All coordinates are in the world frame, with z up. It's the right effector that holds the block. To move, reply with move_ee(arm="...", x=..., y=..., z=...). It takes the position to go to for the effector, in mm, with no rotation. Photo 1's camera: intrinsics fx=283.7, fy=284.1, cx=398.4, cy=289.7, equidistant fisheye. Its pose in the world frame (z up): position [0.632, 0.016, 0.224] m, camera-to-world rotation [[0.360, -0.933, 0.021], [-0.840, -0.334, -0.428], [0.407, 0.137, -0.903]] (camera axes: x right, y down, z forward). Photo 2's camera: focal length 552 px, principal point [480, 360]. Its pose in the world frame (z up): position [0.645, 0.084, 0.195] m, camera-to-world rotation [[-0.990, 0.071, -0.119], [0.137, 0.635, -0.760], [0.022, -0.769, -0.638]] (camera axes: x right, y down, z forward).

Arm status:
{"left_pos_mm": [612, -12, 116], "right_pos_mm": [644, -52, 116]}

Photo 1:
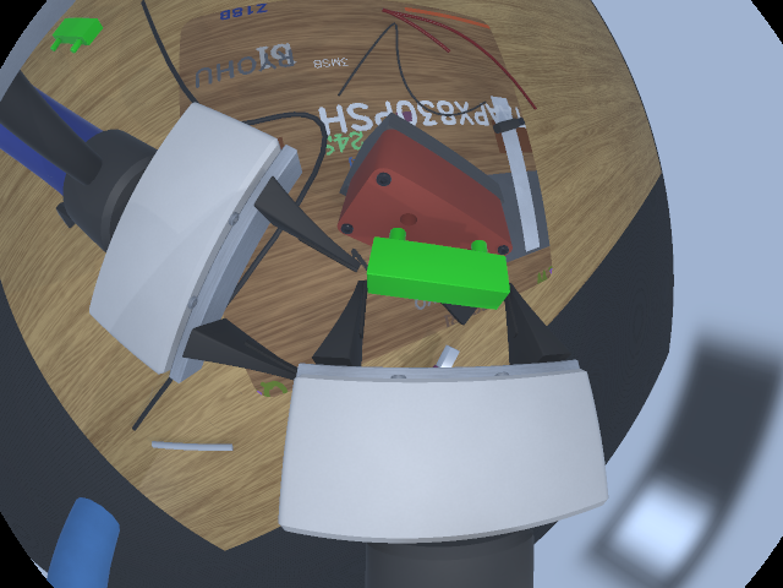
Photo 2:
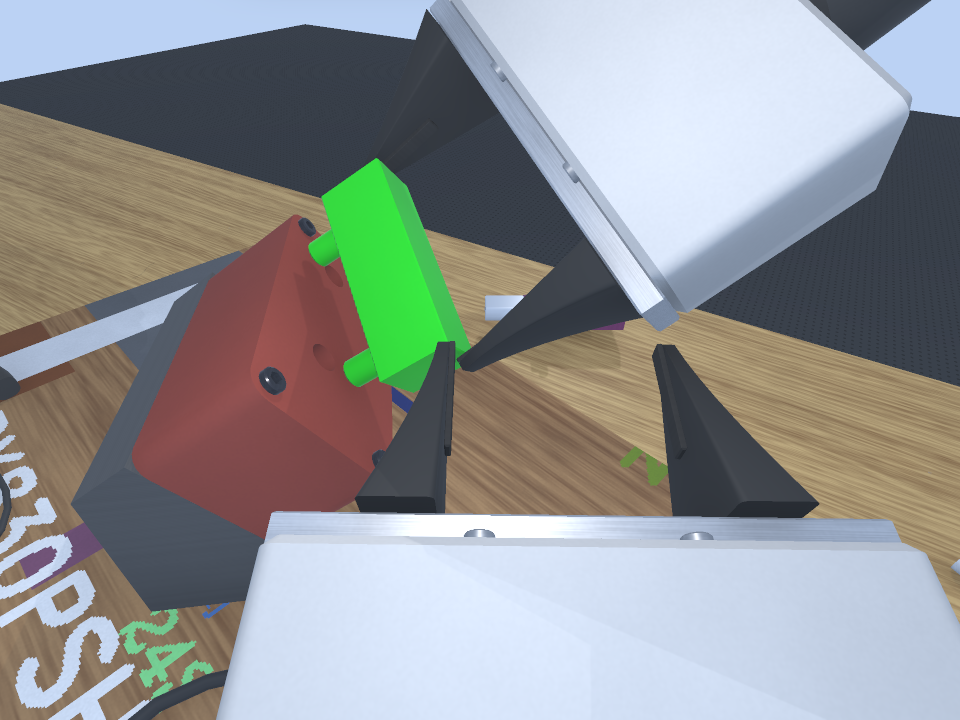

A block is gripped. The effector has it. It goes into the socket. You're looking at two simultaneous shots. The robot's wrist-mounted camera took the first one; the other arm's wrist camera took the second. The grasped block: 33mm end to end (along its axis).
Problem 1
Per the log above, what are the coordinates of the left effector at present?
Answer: [612, -12, 116]
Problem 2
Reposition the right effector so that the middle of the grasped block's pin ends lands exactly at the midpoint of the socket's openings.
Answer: move_ee(arm="right", x=645, y=-54, z=114)
